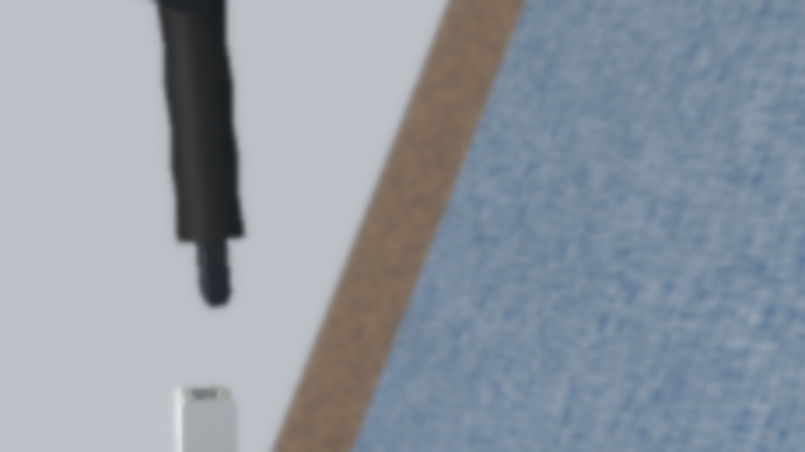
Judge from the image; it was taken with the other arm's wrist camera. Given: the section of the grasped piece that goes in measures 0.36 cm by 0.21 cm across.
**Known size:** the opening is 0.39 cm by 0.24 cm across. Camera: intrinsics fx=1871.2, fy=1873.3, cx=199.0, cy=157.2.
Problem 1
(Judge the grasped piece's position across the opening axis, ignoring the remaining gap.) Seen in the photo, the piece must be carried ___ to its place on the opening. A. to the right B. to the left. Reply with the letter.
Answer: B
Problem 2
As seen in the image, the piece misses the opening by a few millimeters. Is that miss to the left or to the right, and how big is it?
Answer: To the right, 1 mm
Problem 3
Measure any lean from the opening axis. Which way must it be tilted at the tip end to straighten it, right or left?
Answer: left
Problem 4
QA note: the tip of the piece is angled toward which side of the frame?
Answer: Right
